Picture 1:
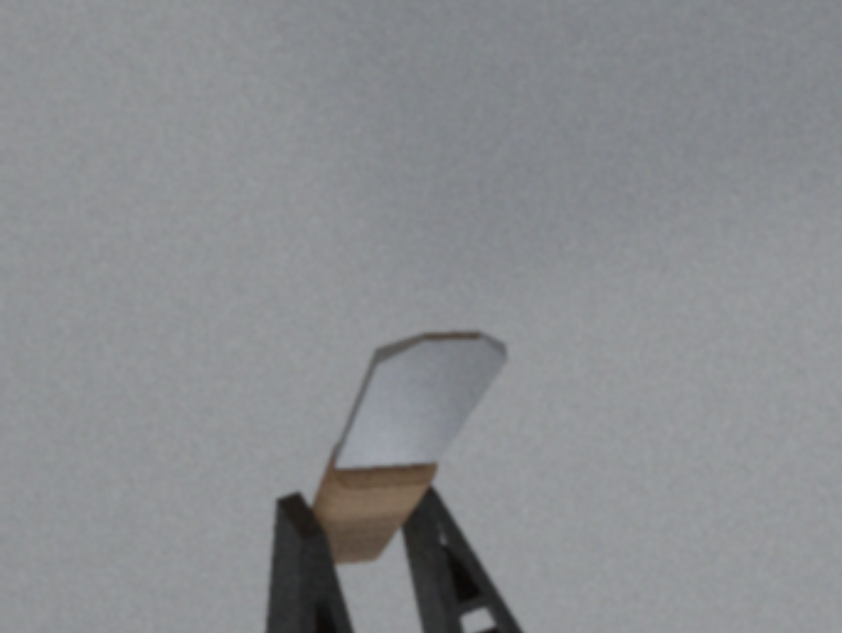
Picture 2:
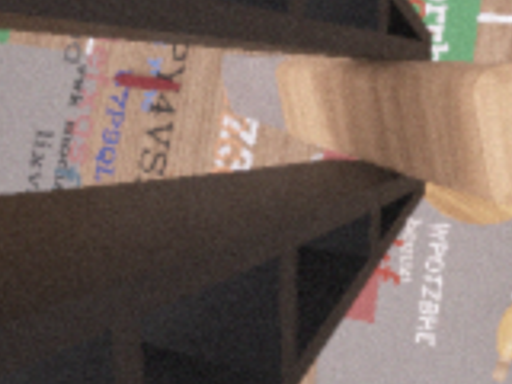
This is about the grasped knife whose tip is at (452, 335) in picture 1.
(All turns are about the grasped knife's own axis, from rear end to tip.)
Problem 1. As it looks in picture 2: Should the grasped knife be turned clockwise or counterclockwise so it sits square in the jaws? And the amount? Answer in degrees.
Clockwise, 15°
